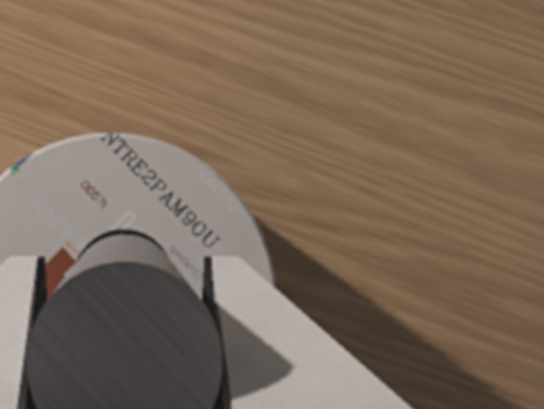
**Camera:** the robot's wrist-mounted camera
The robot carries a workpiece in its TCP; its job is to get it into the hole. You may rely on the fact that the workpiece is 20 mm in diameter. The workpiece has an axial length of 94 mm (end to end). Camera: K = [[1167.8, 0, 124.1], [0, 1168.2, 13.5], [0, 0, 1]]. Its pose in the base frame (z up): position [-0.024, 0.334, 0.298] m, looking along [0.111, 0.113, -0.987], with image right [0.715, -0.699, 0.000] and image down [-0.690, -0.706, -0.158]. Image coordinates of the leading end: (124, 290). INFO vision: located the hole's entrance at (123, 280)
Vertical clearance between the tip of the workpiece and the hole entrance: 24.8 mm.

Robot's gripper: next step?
It's lined up and straight, so push it straight in.

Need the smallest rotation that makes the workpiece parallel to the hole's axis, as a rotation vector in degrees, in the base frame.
[0, 0, 0]

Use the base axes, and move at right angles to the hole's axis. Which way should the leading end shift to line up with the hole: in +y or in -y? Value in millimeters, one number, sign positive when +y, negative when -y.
0.2

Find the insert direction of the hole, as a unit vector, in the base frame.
[0.00, 0.00, -1.00]

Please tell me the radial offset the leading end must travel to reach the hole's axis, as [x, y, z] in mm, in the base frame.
[-0.1, 0.2, 0.0]
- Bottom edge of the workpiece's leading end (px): (124, 347)
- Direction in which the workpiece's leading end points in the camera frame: [0.00, 0.16, 0.99]
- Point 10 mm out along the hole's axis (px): (123, 284)
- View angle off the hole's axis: 4°
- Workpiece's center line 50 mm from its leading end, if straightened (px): (124, 317)
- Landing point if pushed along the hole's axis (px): (124, 281)
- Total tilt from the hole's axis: 0°
